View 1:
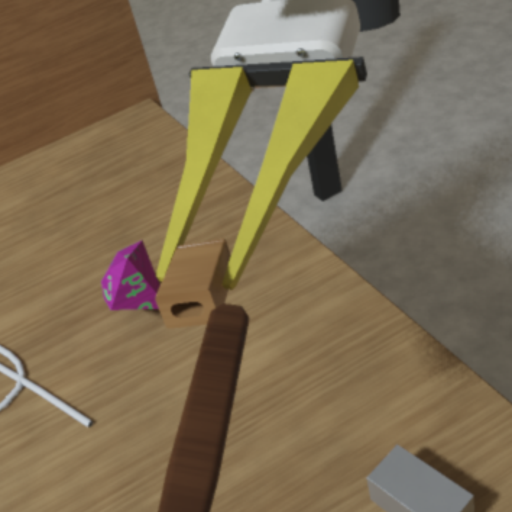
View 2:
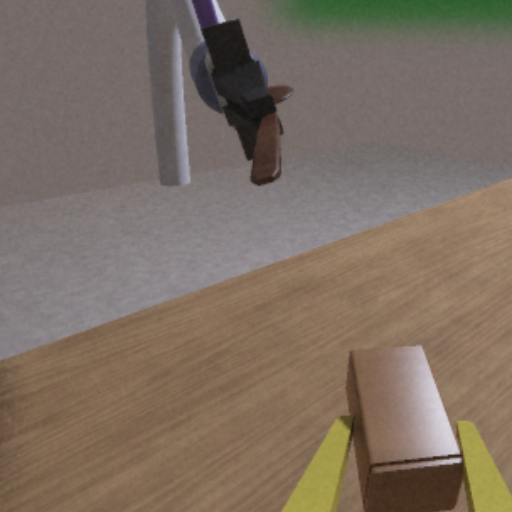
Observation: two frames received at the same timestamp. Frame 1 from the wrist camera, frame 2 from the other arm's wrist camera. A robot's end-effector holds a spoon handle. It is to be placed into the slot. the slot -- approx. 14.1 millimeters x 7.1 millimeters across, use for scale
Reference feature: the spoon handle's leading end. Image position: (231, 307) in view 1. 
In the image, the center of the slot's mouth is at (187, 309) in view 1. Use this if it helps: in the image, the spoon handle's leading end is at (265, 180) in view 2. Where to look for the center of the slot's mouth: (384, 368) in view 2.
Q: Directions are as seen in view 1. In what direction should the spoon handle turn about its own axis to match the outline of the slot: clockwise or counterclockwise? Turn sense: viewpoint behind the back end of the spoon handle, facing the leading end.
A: counterclockwise
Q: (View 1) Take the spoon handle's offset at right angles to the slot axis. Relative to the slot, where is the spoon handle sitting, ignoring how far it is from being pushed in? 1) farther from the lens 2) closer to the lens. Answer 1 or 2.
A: 2
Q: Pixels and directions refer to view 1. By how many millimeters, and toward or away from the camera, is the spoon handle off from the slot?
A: 50.7 mm toward the camera.
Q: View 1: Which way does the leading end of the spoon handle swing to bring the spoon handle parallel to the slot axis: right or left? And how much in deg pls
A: 1° right
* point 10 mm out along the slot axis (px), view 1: (181, 325)
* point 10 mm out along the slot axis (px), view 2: (379, 345)
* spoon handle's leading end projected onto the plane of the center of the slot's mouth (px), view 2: (258, 267)
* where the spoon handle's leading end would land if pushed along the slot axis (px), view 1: (256, 213)
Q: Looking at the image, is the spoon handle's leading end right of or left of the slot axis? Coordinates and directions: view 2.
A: left
